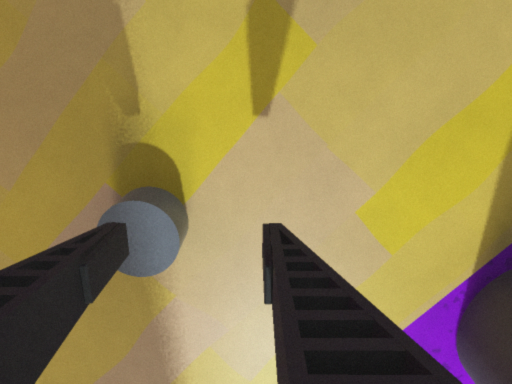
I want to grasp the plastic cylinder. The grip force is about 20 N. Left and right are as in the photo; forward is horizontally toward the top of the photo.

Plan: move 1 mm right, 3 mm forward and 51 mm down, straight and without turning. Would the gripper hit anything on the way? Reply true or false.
true

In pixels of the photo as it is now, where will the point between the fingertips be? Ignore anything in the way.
(215, 188)

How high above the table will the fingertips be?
-8 mm
